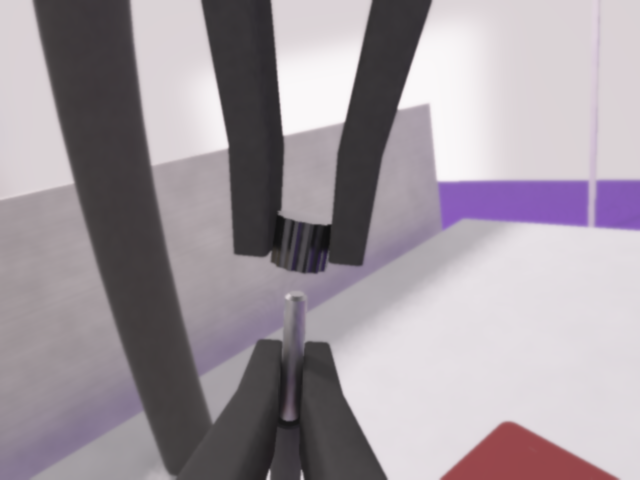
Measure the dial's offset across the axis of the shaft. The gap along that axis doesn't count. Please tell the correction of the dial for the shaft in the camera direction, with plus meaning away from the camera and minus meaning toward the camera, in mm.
+2 mm
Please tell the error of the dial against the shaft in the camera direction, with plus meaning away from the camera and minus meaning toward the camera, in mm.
-2 mm
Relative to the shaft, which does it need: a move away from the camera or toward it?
away
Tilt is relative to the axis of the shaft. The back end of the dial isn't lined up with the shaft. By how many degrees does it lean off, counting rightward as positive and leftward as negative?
+5.9°
